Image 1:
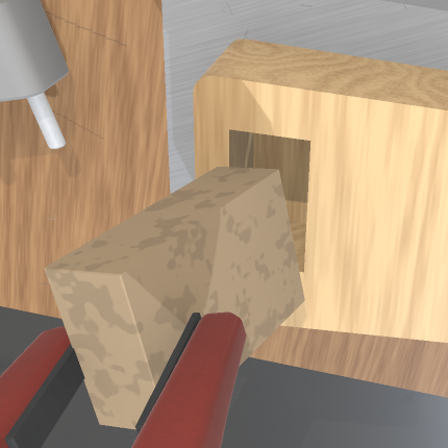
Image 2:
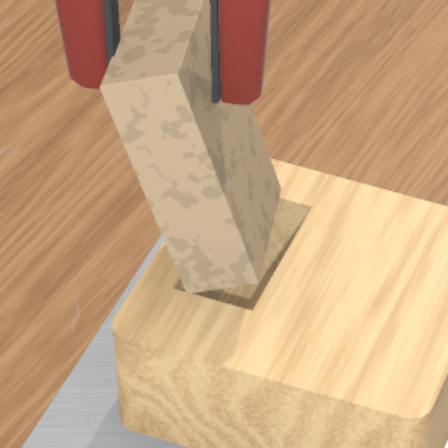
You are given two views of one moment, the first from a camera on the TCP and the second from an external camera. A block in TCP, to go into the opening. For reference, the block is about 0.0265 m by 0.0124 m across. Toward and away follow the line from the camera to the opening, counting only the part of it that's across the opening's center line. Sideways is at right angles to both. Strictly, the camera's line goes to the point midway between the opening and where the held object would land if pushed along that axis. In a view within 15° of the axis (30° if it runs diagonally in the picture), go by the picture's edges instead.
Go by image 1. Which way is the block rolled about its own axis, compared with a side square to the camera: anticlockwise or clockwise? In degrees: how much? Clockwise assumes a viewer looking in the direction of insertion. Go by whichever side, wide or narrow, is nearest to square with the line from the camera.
clockwise, 35.3°

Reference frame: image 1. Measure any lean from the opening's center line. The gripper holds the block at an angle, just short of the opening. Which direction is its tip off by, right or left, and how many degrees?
Right, 18.0 degrees

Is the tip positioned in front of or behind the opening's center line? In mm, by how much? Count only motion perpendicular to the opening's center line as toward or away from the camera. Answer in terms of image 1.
behind, 4 mm

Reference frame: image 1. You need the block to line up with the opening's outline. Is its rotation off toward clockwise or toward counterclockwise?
It's off toward counterclockwise.

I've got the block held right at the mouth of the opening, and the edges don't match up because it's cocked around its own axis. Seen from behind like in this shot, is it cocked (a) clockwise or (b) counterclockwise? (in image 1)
b
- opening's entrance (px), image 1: (268, 204)
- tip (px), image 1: (263, 235)
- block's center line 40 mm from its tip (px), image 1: (111, 352)
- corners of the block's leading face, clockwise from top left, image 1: (218, 166), (279, 168), (305, 300), (248, 294)
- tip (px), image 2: (235, 240)
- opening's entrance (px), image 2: (244, 246)
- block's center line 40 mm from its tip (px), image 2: (156, 37)
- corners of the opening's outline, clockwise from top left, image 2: (237, 186), (312, 206), (252, 310), (172, 288)
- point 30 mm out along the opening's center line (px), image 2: (243, 108)
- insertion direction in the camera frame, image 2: [-0.12, 0.69, 0.72]
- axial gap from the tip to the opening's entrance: 5 mm
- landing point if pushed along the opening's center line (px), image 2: (236, 260)
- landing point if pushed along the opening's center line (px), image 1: (268, 223)

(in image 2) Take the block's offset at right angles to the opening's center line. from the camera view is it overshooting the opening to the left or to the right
to the left

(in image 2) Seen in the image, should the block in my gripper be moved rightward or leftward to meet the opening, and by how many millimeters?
Rightward, 1 mm

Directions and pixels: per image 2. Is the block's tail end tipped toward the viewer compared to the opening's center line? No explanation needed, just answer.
no

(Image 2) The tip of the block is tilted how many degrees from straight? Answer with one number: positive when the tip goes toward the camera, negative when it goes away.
+7.8°

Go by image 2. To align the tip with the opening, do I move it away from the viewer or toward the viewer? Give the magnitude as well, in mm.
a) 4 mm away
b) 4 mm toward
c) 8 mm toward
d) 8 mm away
a

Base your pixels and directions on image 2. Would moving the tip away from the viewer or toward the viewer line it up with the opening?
away
